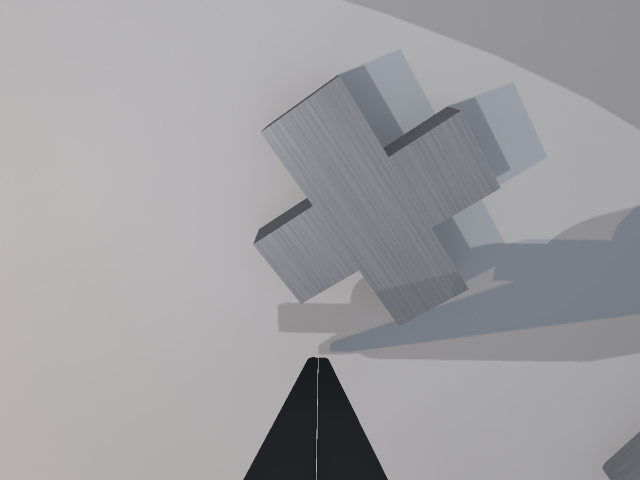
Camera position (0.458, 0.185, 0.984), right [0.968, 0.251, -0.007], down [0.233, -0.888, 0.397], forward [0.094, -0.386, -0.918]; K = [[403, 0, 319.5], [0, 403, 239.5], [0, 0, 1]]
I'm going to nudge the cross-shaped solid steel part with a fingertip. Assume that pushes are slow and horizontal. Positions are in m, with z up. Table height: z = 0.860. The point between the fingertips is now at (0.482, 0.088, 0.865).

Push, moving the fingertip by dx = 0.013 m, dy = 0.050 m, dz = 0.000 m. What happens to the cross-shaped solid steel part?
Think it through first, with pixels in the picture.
The push goes from (318, 361) to (394, 248).
In the picture, it goes mostly up.
The center of mass is at (370, 210).
The push's line passes right of the center of mass.
Pushing up, right of the center of mass, turns it counterclockwise.
Answer: It slides, and turns counterclockwise by about 20° (seen from above).

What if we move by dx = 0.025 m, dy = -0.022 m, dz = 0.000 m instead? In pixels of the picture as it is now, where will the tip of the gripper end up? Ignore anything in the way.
(366, 416)

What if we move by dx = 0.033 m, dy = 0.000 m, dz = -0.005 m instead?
(402, 370)
